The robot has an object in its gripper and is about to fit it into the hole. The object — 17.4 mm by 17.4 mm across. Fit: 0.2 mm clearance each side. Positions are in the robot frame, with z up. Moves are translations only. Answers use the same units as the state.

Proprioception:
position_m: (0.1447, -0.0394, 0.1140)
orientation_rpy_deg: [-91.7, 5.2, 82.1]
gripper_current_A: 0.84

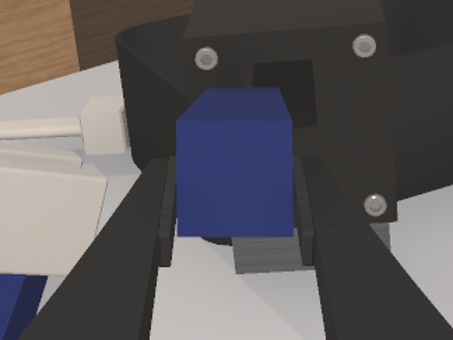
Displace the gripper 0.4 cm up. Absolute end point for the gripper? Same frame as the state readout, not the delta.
(0.1447, -0.0394, 0.1180)
